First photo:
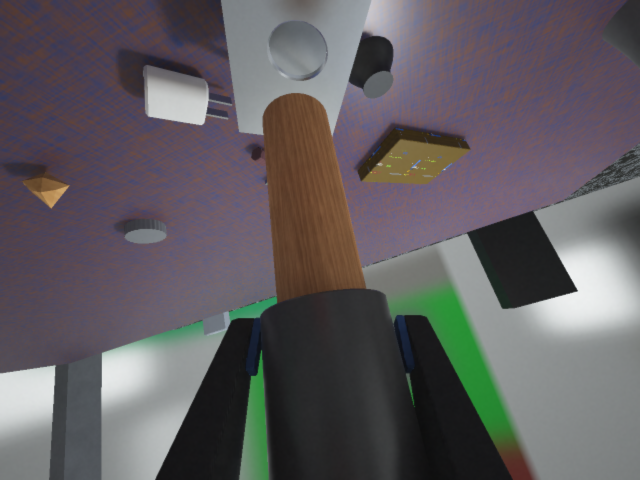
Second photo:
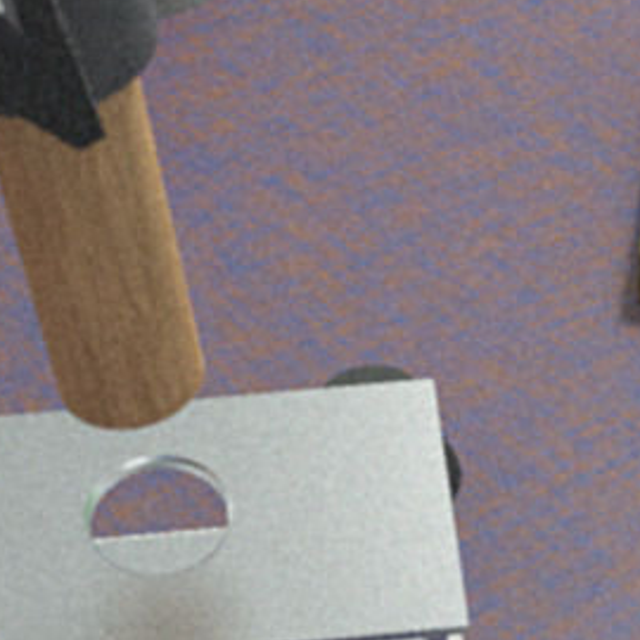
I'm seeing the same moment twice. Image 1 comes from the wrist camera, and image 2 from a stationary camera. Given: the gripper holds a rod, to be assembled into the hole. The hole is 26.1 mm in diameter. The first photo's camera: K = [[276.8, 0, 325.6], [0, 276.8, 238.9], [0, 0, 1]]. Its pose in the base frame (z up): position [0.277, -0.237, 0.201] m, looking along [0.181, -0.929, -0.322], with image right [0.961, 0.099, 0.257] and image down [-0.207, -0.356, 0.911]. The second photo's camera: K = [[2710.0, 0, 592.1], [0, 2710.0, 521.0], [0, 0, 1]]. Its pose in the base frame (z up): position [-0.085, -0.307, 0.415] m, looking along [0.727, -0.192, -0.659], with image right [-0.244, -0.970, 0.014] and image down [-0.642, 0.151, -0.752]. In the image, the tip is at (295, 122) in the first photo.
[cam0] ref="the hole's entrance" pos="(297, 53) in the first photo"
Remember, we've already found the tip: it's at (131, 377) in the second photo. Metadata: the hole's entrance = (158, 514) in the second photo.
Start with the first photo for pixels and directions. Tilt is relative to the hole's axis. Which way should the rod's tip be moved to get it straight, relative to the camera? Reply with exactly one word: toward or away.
toward
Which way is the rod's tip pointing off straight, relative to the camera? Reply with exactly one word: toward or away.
away
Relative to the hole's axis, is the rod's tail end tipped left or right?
Right
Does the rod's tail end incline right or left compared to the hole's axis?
Right
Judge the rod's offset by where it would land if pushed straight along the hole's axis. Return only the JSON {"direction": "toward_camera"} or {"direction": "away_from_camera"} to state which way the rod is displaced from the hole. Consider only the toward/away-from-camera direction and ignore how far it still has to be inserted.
{"direction": "toward_camera"}
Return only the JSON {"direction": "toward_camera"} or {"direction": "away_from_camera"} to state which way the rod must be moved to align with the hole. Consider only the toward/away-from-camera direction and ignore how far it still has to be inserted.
{"direction": "away_from_camera"}
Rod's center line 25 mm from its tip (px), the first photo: (303, 172)
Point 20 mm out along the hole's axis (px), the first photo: (296, 84)
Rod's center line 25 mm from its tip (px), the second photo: (104, 273)
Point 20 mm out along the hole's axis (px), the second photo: (149, 452)
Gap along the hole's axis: 42.4 mm
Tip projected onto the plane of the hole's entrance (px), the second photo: (151, 515)
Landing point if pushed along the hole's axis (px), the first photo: (297, 50)
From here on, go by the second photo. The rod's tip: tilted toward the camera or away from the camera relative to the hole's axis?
Toward
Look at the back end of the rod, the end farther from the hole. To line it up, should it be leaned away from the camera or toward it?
Toward it
